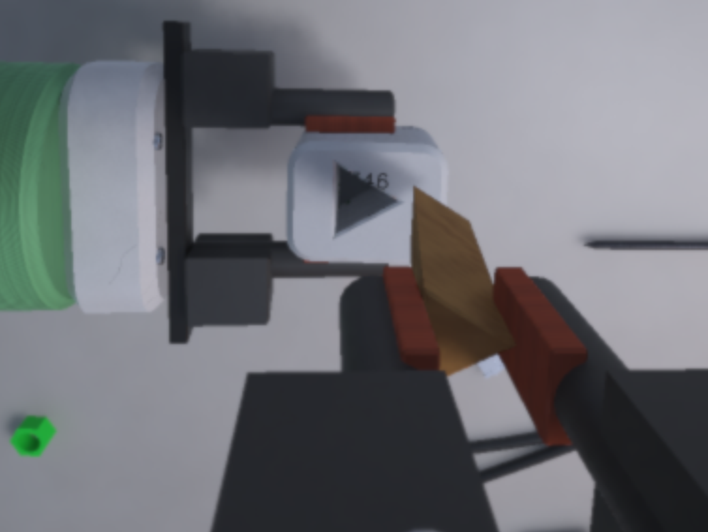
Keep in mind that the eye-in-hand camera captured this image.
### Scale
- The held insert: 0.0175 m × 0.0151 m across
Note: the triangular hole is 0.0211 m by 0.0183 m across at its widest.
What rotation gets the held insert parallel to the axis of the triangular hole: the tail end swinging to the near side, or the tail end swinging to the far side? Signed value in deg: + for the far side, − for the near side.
1
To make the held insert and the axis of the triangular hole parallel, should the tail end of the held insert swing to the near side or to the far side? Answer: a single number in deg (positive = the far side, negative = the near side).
1
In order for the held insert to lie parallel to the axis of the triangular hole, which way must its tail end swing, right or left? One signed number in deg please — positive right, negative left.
3
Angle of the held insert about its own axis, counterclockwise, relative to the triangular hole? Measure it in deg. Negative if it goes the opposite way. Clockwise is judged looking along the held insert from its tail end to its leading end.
-1
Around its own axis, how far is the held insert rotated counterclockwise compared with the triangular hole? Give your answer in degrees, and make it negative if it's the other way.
-1
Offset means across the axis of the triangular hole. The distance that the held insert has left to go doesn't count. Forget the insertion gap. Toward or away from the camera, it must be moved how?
Toward the camera
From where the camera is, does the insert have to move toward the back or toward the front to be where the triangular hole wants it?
front
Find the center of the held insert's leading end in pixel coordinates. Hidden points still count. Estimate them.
[430, 217]
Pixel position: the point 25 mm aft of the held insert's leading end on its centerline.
[437, 253]
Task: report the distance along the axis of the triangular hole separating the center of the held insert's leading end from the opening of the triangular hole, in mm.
15
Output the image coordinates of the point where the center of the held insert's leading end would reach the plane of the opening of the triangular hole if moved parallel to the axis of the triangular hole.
[424, 201]
